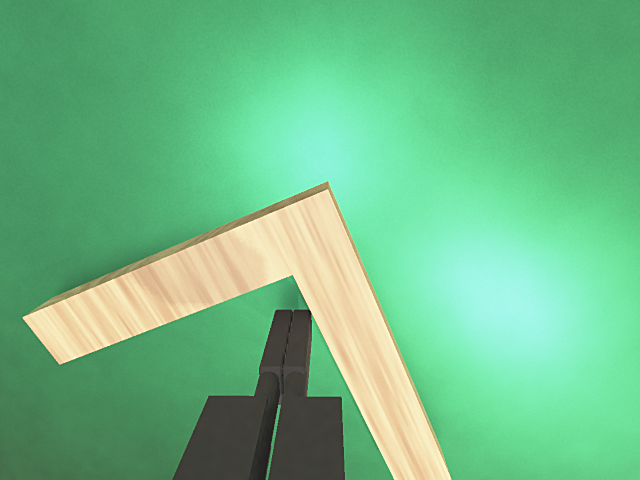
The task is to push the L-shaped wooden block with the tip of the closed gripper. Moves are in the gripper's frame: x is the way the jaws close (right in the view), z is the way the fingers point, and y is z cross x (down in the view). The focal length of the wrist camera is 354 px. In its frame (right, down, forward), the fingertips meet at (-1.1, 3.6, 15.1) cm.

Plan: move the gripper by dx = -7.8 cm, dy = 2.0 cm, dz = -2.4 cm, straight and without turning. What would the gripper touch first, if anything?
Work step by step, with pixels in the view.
Path of the gripper's tip: (293, 325) to (89, 403)
Height above the table: 1.0 cm to 3.4 cm
Nothing is in the way.
Answer: Nothing

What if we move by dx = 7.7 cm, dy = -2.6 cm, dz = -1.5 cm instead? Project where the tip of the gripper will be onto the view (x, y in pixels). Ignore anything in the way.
(503, 286)
